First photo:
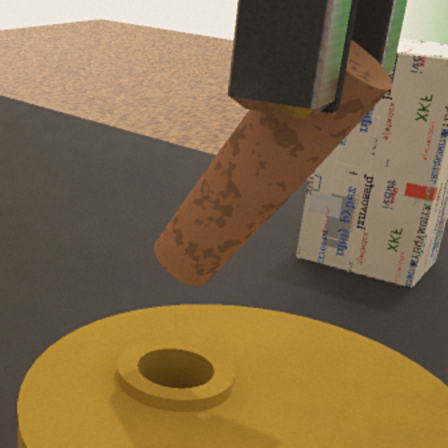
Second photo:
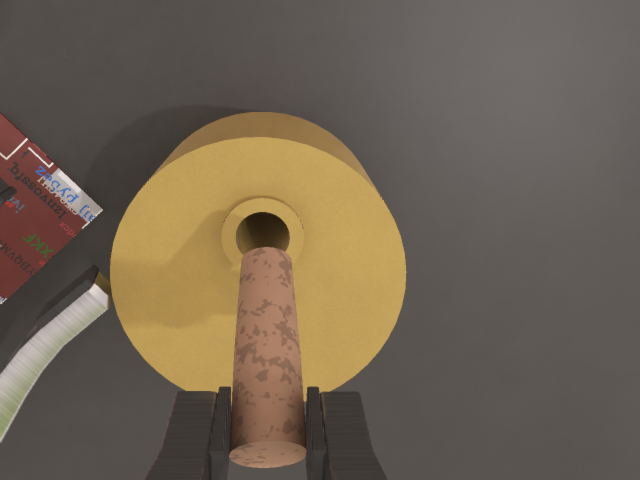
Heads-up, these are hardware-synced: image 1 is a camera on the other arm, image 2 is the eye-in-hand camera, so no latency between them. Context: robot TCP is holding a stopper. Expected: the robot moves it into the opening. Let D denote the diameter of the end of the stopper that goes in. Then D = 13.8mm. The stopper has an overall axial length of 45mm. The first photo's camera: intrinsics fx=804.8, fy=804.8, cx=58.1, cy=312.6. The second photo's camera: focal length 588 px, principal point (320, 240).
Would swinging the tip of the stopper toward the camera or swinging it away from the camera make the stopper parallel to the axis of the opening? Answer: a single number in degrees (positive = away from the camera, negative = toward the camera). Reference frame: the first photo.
-14

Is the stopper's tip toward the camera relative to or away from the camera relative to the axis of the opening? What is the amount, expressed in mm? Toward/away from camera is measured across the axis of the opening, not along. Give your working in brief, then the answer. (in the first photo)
The first photo: tip at (182, 260), opening at (175, 367)
The second photo: tip at (266, 262), opening at (262, 237)
Let g be the gap along the axis, d the offset away from the first photo's camera, and s the offset to the right in the first photo
s ≈ -0.7 mm
In the first photo it looks 19.4 mm out along the axis: 0.86 g + 0.51 d = 19.4
In the second photo it looks 1.3 mm across the axis (right is positive): 0.87 d + 0.49 s = 1.3
Solving: g = 21.4 mm, d = 1.9 mm
=> 1.9 mm away

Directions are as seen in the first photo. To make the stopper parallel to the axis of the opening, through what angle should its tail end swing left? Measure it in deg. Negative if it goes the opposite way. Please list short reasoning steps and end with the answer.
Tip at (182, 260)
30 mm back along its center line: (286, 134)
If it were straight, that would be at (198, 93)
The difference has a component of 91.0 px right
At about 6.33 px/mm, that's 91.0 / 6.33 = 14.4 mm
Its tail end leans asin(14.4 / 30) = 29° that way, so its tip points left
=> 29
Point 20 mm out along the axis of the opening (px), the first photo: (184, 272)
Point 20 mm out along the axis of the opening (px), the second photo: (260, 265)
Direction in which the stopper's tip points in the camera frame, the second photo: [-0.07, -0.78, 0.62]
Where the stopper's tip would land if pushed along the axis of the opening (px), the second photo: (267, 232)
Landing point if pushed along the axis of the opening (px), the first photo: (172, 362)
